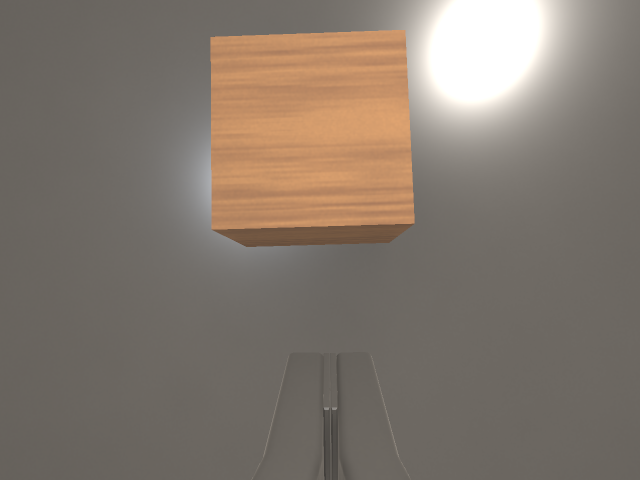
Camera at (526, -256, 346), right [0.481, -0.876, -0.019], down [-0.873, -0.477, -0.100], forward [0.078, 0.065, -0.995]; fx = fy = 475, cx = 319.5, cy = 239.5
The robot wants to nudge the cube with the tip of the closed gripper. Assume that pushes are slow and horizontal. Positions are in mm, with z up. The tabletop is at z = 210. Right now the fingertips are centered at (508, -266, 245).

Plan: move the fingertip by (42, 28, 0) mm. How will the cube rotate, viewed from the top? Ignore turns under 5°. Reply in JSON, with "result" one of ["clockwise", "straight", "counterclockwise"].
{"result": "straight"}
